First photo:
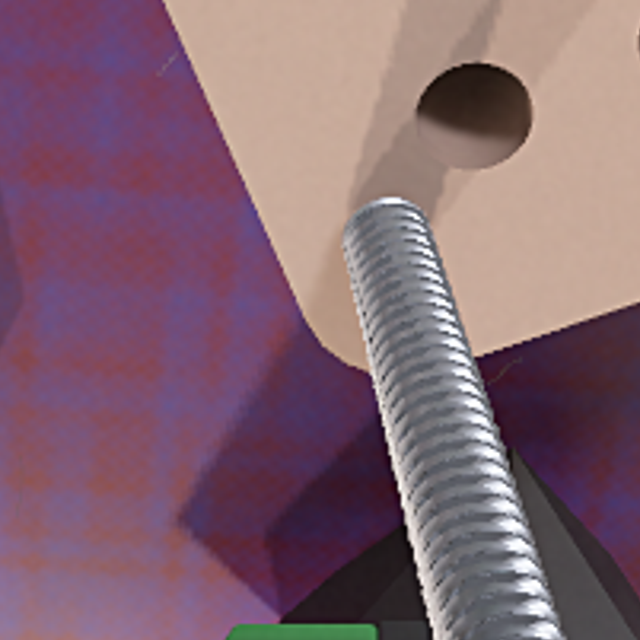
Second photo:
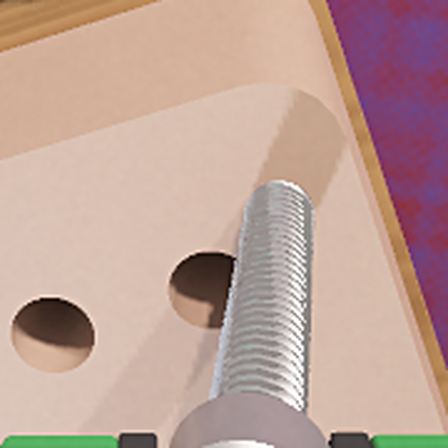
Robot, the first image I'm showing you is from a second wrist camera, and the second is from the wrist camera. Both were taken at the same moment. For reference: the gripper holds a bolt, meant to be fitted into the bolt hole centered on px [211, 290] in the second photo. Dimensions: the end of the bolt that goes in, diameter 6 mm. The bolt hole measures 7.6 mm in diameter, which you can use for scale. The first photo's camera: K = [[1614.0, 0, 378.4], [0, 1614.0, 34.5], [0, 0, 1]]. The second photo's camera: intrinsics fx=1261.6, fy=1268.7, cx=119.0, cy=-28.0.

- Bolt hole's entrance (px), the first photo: [474, 117]
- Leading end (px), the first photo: [385, 232]
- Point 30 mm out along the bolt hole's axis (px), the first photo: [550, 394]
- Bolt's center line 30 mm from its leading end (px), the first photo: [482, 578]
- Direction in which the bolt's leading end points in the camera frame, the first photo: [-0.15, -0.45, 0.88]
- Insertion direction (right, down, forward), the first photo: [-0.06, -0.38, 0.92]
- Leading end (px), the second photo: [280, 212]
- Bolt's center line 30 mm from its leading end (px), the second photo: [260, 388]
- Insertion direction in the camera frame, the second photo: [0.07, -0.26, 0.96]
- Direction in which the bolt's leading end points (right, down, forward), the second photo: [0.16, -0.18, 0.97]
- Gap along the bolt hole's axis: 0.5 mm
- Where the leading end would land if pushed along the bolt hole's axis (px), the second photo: [279, 209]
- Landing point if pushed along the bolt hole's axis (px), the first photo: [385, 228]

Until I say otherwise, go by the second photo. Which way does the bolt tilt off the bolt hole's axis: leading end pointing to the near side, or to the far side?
Far side

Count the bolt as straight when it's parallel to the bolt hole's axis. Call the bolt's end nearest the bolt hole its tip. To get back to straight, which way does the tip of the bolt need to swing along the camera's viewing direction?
Toward the camera

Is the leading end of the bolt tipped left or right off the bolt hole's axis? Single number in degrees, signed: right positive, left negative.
5

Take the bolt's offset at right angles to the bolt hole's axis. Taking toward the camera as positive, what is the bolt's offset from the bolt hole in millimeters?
7.5 mm

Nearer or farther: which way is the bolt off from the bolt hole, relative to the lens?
Nearer

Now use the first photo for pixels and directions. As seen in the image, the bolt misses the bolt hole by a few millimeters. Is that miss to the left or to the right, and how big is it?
To the left, 7.0 mm

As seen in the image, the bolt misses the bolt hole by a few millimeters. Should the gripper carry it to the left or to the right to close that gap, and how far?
To the right, 7.0 mm

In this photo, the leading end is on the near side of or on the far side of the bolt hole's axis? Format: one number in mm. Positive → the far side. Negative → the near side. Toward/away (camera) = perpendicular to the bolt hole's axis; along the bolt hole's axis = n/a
6.7

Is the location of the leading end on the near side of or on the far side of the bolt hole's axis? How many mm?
Far side, 6.7 mm
